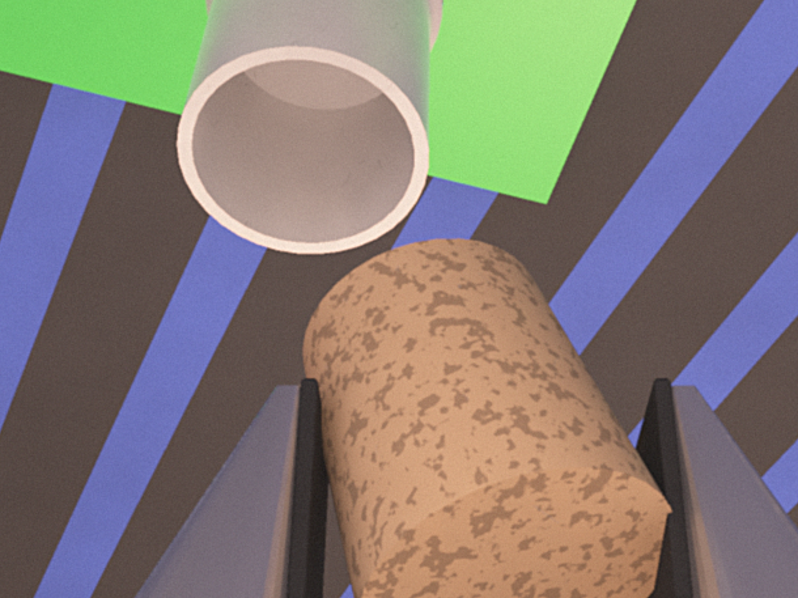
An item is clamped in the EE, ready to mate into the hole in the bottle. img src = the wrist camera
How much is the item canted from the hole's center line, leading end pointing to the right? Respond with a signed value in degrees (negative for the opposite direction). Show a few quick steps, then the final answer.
Leading end at (424,335)
20 mm back along its center line: (485,491)
If it were straight, that would be at (421,496)
The difference has a component of 63.6 px to the right
At about 11.75 px/mm, that's 63.6 / 11.75 = 5.4 mm
Its tail end leans asin(5.4 / 20) = 16° that way, so its leading end points to the left
So: -16
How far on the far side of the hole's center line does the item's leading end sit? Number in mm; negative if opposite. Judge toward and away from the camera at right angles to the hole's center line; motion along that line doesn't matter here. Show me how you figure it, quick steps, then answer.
Leading end at (424,335), hole at (303,156)
Gap along the axis ≈ 31.9 mm
Pushed straight in, it lands at (426,146)
Its miss has a component of 19.7 px nearer to the camera
Scale that way ≈ 7.19 px/mm
Offset = 19.7 / 7.19 = 2.7 mm
So: -2.7
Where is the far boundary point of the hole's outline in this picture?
(300,242)
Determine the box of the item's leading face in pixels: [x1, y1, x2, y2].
[303, 238, 540, 422]
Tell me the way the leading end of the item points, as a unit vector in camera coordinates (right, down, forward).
[-0.27, -0.64, 0.72]
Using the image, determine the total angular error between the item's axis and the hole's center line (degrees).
16 degrees
